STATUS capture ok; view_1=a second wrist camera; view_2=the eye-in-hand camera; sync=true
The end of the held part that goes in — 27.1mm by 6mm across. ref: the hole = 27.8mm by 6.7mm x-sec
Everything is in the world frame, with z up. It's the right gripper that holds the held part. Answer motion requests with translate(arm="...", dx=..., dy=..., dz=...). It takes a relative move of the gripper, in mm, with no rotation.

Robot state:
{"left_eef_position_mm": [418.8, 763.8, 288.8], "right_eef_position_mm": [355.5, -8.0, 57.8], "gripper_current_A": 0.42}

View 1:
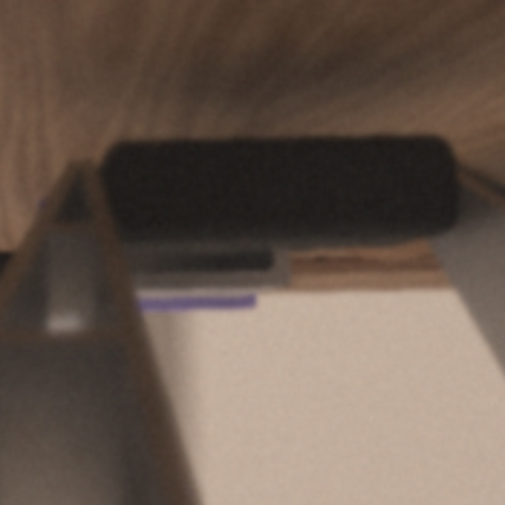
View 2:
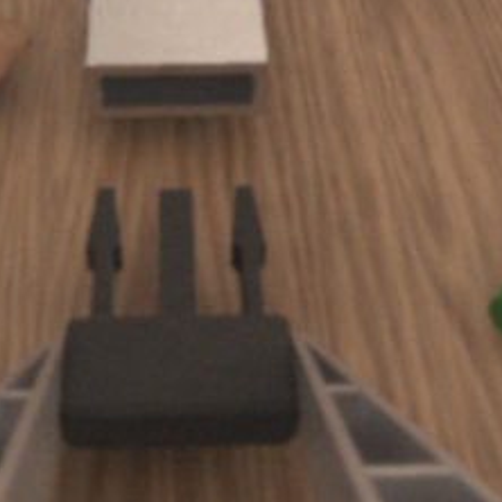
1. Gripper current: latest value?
0.42 A
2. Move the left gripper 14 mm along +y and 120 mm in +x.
translate(arm="left", dx=120.0, dy=14.0, dz=0.0)
